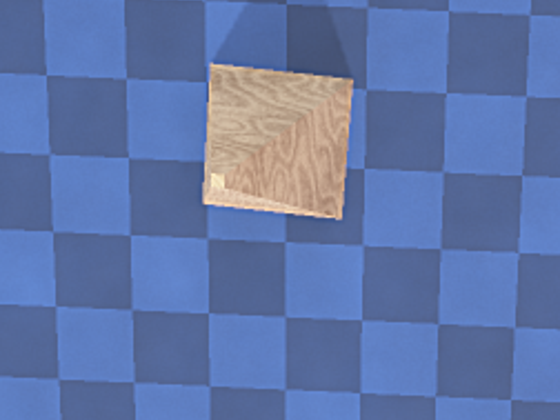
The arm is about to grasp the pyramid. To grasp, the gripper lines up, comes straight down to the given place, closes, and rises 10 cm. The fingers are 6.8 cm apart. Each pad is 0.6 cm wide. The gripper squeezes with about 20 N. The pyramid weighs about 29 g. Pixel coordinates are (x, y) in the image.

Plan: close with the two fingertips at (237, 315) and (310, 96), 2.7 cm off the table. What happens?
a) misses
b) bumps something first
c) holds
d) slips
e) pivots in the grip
c
